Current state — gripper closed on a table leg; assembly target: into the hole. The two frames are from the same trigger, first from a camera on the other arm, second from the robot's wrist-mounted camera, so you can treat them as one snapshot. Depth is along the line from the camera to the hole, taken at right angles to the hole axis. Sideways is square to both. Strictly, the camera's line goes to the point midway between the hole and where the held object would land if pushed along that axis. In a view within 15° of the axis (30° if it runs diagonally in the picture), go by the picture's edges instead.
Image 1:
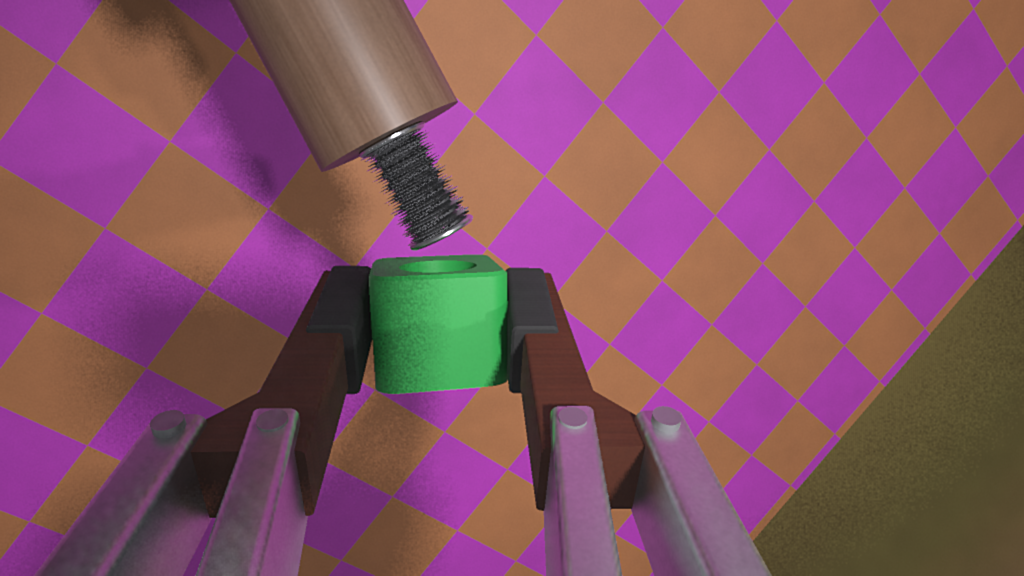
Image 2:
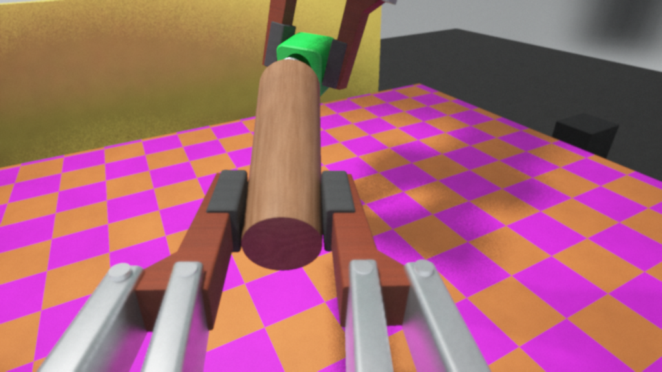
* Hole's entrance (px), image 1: x=438, y=266

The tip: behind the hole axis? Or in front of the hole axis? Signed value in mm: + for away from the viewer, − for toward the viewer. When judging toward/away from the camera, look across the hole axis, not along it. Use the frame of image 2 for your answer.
0.2
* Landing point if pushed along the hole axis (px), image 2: x=296, y=65
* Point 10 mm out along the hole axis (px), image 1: x=436, y=221
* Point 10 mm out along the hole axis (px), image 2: x=290, y=74
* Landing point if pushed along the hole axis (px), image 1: x=444, y=266
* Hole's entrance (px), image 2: x=298, y=67

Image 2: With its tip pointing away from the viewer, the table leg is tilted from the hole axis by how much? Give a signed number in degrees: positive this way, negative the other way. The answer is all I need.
20

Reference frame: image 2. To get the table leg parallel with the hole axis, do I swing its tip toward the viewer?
Yes
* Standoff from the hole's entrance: 7.0 mm
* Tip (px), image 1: x=442, y=234

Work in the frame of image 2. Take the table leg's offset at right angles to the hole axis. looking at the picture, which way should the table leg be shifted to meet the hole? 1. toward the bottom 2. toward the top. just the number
1

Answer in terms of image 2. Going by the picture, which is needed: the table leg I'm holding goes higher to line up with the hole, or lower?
lower

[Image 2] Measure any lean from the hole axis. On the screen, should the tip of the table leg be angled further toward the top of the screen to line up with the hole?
No
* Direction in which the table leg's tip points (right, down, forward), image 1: [0.45, 0.86, 0.24]
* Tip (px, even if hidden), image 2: x=290, y=70
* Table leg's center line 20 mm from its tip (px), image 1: x=398, y=151
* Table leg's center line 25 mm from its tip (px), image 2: x=289, y=90

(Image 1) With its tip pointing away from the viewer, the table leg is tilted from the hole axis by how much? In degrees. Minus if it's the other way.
1
